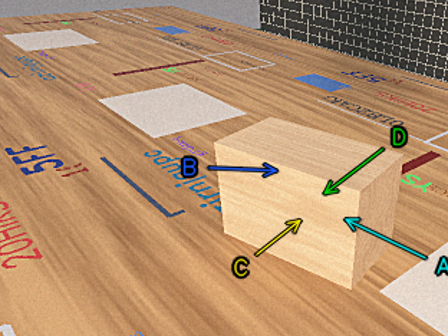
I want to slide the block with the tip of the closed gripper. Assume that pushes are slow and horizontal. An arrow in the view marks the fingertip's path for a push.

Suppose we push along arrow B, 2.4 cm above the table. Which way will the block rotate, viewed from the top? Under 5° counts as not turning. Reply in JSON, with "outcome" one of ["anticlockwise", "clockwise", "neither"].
{"outcome": "clockwise"}
